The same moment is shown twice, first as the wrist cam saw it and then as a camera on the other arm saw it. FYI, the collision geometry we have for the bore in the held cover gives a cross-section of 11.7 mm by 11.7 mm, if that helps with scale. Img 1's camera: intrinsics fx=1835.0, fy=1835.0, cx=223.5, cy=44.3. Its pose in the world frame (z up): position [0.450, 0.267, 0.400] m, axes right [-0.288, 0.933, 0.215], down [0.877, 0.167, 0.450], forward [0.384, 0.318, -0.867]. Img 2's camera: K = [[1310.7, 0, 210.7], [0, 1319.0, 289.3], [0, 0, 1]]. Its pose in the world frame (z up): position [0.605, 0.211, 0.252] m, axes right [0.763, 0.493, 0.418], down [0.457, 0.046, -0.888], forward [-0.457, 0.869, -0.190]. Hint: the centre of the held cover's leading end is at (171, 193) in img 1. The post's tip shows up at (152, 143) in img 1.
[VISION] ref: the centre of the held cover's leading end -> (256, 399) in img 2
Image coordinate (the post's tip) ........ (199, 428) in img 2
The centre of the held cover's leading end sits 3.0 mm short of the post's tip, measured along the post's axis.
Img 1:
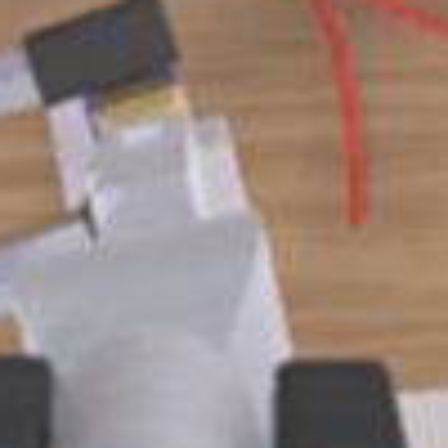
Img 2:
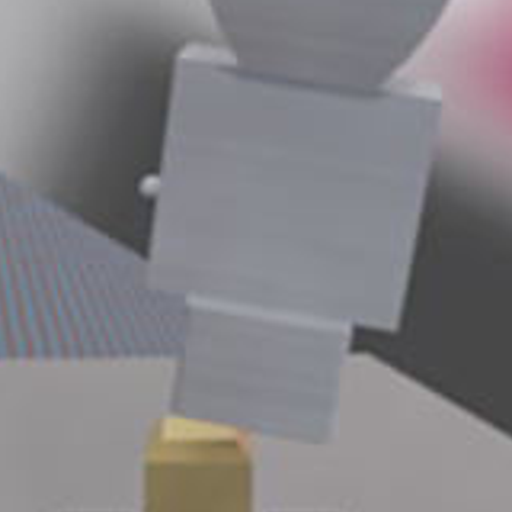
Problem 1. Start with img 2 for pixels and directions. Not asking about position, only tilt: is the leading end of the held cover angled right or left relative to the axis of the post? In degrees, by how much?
8 deg left

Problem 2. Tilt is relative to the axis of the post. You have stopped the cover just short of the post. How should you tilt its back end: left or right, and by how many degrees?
Left, 8°

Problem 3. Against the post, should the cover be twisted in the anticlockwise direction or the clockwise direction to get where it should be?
anticlockwise

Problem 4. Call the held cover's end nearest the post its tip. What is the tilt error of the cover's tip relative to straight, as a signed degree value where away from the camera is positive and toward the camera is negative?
+8°

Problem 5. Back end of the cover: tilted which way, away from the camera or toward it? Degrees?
Toward the camera, 8°

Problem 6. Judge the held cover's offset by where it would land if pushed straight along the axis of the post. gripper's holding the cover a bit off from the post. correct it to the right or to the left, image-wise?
to the left

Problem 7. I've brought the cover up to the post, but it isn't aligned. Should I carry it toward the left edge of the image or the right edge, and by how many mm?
The left edge, 6.0 mm
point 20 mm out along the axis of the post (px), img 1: (163, 163)
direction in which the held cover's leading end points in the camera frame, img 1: [-0.02, -0.24, 0.97]
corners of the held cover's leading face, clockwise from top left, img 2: (191, 357), (336, 384), (330, 447), (168, 416)
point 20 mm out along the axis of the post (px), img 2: (198, 239)
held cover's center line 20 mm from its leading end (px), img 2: (287, 217)
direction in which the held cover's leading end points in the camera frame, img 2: [-0.14, 0.94, 0.32]
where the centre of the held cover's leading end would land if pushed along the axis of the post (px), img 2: (256, 427)
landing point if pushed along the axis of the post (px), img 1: (170, 189)
